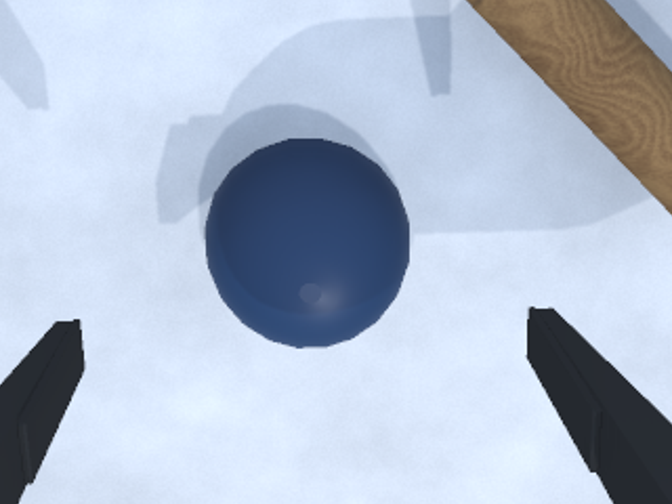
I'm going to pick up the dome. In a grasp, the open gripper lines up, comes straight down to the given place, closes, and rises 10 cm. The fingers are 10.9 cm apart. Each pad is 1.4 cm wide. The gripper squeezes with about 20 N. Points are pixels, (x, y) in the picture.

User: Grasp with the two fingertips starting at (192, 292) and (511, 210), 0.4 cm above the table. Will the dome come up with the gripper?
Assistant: Yes
